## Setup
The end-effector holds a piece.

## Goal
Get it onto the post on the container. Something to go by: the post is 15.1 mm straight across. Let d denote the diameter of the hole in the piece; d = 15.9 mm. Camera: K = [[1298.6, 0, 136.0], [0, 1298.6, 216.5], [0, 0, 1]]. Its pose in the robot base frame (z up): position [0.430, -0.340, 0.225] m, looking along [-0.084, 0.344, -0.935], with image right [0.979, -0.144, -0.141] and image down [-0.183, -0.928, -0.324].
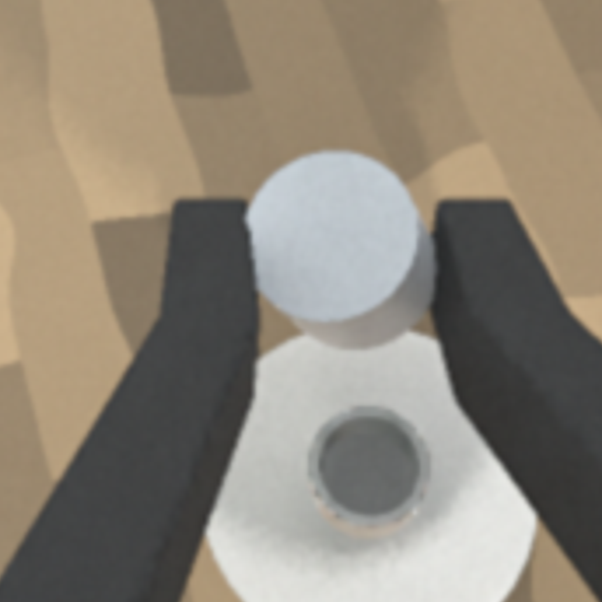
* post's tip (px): [369, 465]
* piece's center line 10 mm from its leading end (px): [340, 250]
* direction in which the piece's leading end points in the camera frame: [0.35, 0.29, 0.89]
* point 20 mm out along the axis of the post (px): [373, 438]
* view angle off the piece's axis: 19°
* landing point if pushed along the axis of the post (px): [356, 281]
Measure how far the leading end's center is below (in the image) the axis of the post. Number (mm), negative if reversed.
-23.8
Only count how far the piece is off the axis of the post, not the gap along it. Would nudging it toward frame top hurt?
Yes
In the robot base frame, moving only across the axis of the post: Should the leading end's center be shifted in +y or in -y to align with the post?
-y
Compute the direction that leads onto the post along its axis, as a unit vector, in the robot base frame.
[0.00, 0.00, -1.00]
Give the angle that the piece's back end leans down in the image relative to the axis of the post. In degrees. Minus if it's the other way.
1
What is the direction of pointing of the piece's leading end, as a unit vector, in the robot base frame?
[0.21, -0.01, -0.98]
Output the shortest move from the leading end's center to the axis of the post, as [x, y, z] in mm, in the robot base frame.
[-3.2, -23.6, 0.0]
